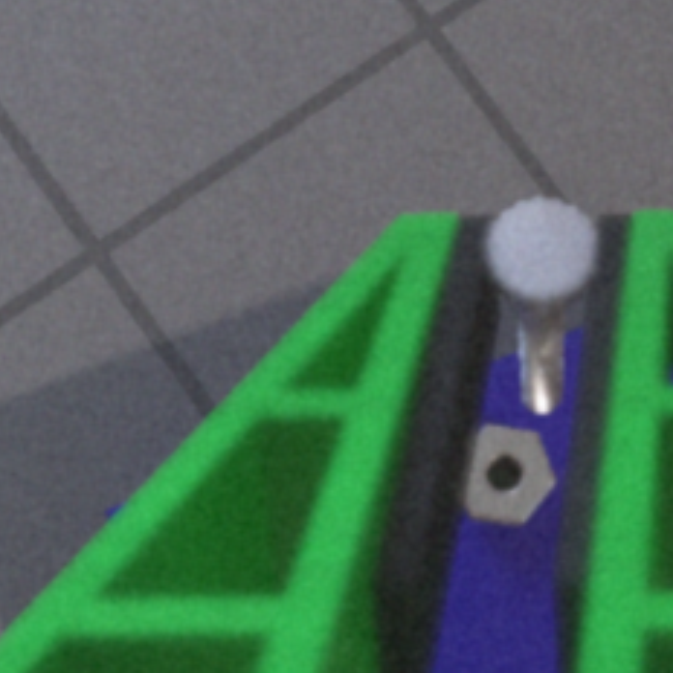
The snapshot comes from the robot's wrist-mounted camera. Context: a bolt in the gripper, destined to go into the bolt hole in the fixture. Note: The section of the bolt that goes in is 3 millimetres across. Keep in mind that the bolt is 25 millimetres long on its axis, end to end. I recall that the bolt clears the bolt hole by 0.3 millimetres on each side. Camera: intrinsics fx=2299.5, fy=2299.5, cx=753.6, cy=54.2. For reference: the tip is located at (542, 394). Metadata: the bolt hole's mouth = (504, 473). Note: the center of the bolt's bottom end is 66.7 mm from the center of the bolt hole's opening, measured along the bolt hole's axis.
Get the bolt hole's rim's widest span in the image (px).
37 px

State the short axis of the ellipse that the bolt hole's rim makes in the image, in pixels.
36 px

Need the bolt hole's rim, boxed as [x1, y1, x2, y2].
[486, 455, 522, 491]

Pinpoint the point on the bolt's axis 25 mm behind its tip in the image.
(542, 247)

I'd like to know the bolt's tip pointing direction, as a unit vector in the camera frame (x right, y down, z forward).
[-0.08, 0.51, 0.86]

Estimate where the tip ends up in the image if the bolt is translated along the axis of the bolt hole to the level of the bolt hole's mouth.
(503, 472)

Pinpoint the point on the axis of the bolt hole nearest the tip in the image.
(543, 396)

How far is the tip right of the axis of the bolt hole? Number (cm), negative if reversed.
-0.01

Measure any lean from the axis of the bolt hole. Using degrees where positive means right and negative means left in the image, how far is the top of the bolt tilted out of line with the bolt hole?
-4°

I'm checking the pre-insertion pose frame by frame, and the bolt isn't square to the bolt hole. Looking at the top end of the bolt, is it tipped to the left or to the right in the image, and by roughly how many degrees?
To the left, about 4°

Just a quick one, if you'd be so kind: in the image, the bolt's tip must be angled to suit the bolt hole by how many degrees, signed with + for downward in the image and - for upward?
-15°

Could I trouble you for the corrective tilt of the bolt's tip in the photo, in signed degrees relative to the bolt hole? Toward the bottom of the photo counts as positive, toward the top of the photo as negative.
-15°
